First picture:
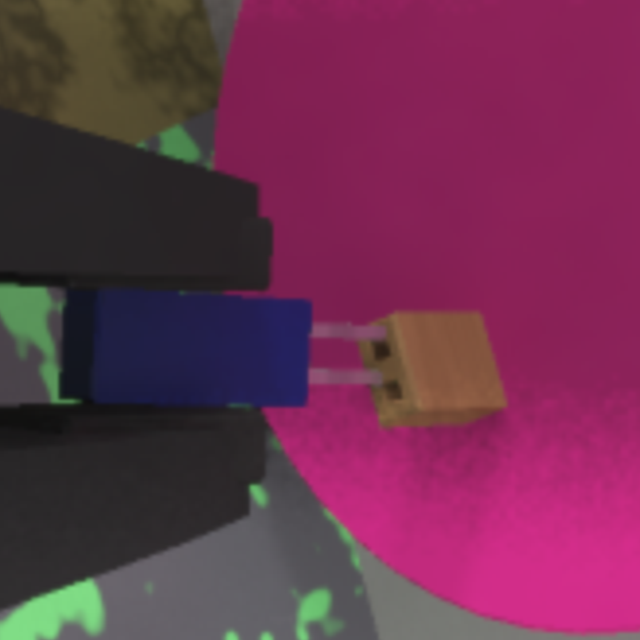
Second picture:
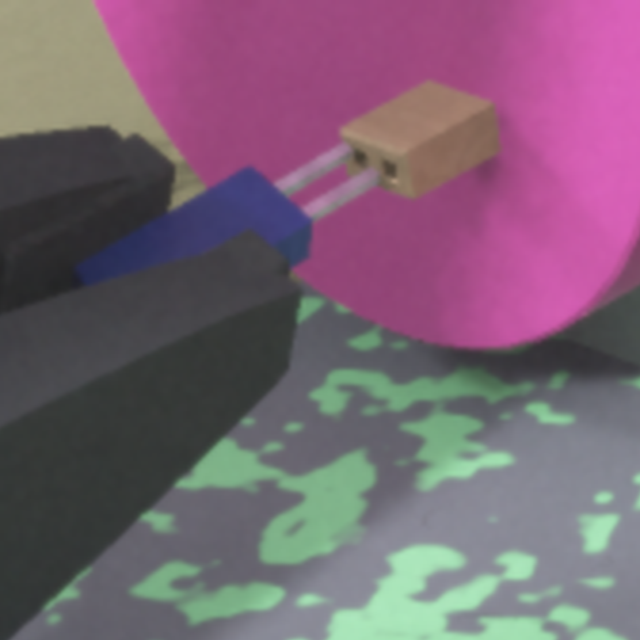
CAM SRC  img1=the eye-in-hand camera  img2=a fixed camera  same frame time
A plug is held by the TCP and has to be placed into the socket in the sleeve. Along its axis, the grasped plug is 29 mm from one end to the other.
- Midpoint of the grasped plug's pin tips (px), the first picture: x=379, y=355
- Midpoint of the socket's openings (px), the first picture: x=385, y=370
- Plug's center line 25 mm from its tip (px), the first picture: x=121, y=345
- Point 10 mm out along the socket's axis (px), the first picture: x=297, y=372
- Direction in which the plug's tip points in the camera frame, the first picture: [0.79, 0.04, 0.61]
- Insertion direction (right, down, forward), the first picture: [0.72, 0.01, 0.69]
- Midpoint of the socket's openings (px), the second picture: x=373, y=165
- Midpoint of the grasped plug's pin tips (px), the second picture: x=361, y=162
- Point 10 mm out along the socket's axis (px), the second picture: x=289, y=211
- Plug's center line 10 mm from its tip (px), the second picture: x=272, y=215
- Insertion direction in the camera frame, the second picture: [0.65, -0.49, 0.58]
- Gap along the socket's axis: 0.3 mm
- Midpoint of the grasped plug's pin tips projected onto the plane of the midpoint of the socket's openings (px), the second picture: x=364, y=161
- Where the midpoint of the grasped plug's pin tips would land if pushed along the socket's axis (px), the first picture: x=381, y=355
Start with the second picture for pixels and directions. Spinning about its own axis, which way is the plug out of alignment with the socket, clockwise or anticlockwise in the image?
It's out clockwise.
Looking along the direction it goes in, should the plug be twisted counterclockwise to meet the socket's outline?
Yes.
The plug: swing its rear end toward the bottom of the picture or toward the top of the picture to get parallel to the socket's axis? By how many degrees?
Up, 1.8°
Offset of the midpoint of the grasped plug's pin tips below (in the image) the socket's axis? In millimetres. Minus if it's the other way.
-0.7
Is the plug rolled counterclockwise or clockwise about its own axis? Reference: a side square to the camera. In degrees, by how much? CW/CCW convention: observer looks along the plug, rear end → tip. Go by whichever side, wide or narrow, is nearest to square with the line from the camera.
Hard to tell from this view: somewhere between 10.0° counterclockwise and 38.0° counterclockwise. A closer look or another angle would help.
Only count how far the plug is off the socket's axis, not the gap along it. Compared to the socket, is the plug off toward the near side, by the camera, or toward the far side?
Toward the far side, 1.0 mm.
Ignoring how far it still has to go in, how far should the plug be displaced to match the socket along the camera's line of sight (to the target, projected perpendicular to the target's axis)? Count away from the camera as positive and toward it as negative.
-1.0 mm
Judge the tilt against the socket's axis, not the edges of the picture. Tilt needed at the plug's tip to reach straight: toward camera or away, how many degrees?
Away, 5.9°
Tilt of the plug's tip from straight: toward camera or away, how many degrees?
Toward, 5.9°
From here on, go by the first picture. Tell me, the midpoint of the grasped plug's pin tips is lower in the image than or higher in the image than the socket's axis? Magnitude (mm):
Higher, 1.2 mm
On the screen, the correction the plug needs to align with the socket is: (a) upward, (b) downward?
(b) downward
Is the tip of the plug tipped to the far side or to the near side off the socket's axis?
Near side
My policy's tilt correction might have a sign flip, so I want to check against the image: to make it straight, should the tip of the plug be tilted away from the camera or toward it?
The tip should be tilted away from the camera.
